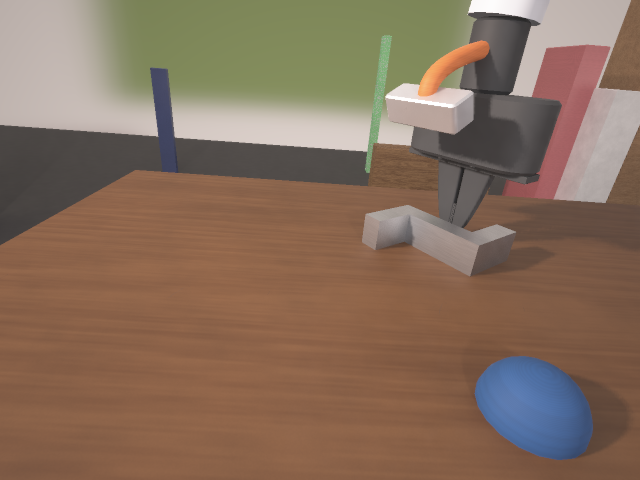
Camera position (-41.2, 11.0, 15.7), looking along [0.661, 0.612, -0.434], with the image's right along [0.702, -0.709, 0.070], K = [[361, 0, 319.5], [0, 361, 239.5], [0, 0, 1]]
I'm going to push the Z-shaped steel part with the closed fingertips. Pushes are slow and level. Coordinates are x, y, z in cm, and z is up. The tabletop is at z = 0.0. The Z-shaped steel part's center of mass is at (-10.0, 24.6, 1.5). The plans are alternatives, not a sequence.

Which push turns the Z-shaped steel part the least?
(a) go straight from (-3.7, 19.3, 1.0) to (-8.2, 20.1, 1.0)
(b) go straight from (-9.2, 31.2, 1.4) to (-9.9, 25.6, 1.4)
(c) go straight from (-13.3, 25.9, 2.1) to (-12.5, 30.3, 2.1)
(b)

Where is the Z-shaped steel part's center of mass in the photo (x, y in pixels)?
(436, 237)
